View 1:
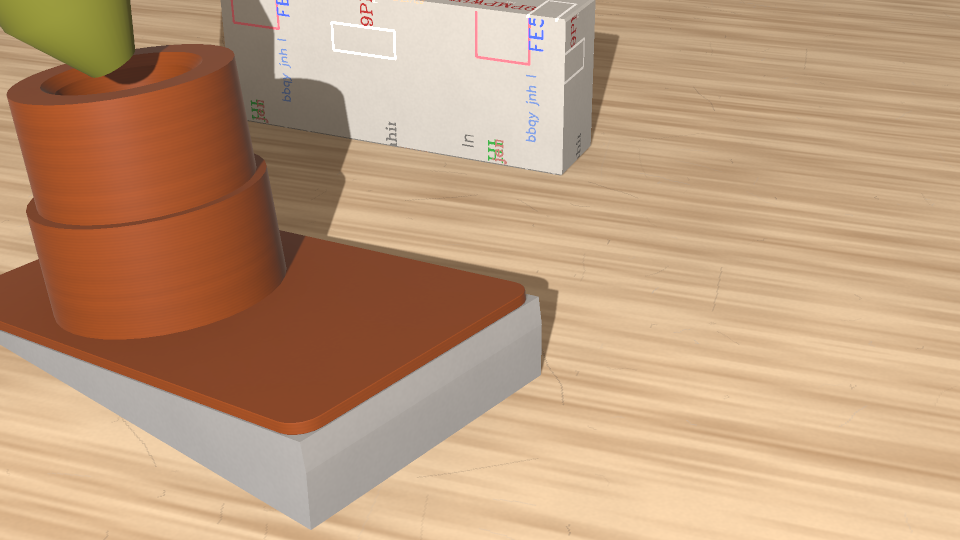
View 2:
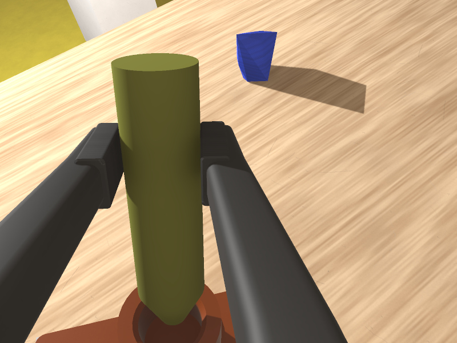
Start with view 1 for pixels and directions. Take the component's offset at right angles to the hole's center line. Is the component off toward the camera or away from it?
away
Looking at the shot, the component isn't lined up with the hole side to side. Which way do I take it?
Right
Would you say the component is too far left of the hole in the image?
Yes
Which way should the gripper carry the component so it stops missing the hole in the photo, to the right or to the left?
It should carry it to the right.
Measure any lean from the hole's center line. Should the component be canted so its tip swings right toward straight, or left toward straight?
Left
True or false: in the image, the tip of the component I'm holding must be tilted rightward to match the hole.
False
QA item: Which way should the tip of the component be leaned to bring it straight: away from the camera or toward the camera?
The tip should be leaned 8° toward the camera.
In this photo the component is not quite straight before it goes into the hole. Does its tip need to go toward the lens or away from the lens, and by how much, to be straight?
Toward the lens, 8°
